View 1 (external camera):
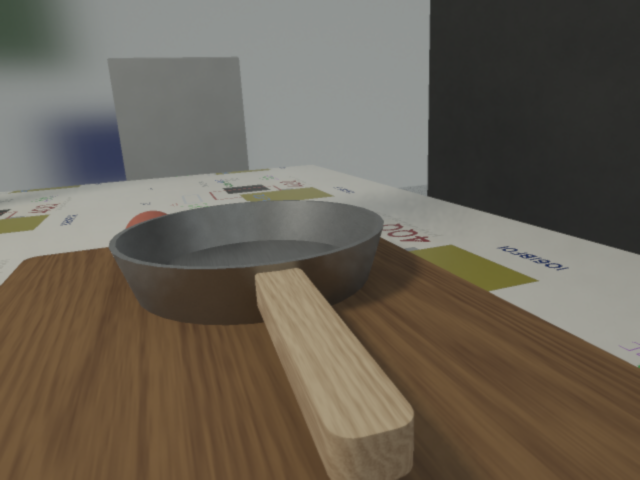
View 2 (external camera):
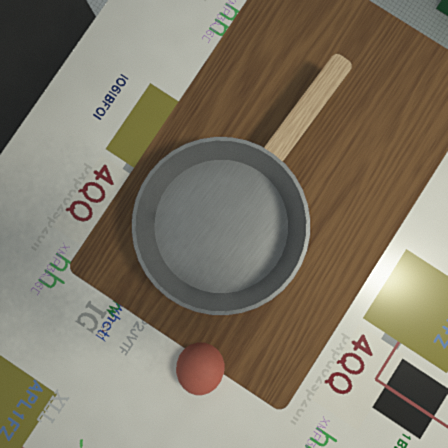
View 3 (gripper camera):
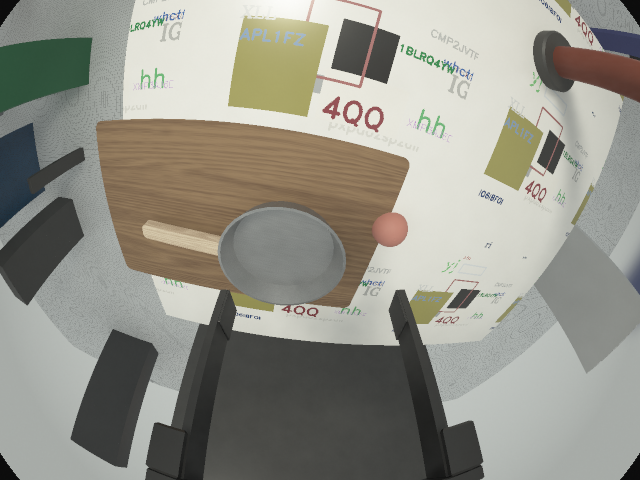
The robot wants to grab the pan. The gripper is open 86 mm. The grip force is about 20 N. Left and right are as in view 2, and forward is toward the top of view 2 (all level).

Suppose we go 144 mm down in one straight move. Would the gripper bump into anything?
No
